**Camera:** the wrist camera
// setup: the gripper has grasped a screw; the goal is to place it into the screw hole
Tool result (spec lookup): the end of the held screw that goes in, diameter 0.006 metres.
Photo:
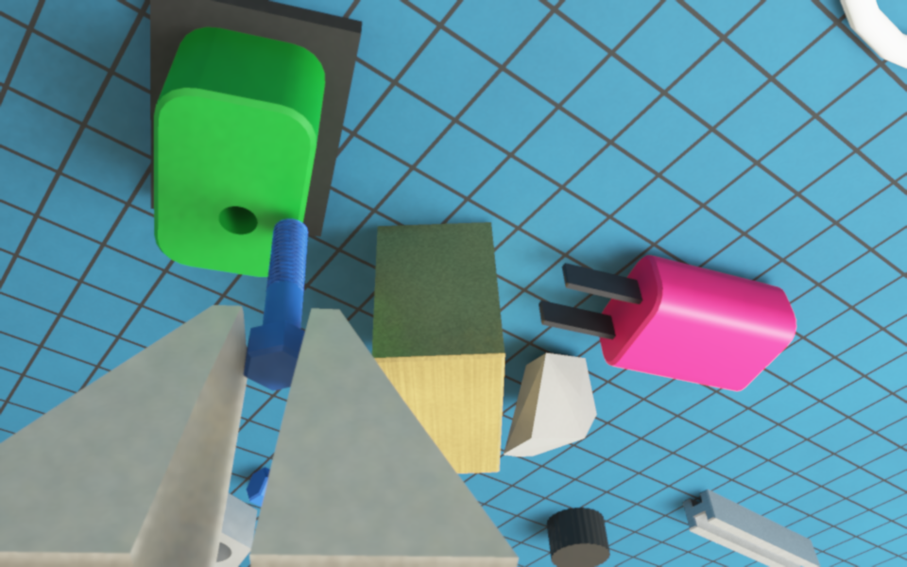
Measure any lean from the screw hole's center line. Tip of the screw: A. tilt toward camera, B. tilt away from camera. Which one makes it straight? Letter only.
A
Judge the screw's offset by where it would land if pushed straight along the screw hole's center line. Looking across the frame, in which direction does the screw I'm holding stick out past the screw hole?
To the right.
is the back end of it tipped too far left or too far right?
right
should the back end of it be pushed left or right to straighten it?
left
